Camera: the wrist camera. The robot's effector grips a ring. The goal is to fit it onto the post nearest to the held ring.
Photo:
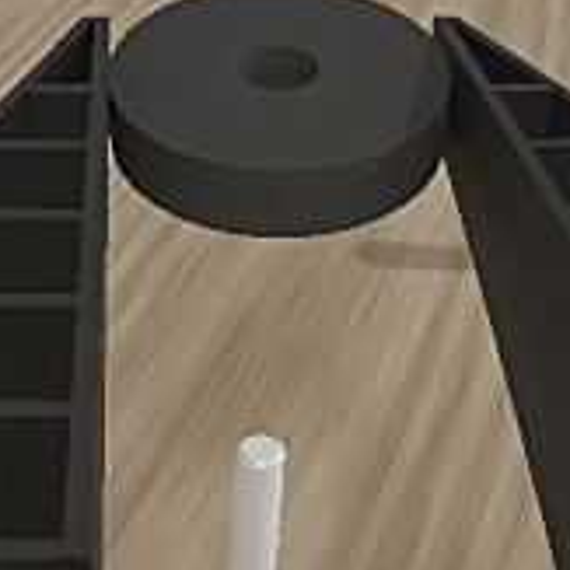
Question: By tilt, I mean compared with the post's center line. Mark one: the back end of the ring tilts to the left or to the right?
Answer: left
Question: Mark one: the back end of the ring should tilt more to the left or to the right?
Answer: right
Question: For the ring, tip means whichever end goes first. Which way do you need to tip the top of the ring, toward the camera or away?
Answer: away
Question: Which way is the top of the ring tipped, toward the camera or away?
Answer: toward
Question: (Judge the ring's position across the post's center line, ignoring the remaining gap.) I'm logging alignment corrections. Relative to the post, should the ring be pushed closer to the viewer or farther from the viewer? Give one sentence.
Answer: It should be pushed closer to the viewer.
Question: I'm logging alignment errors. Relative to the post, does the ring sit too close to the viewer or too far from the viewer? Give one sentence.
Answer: It sits too far from the viewer.
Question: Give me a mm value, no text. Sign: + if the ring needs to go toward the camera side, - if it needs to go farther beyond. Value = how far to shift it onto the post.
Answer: 4.9
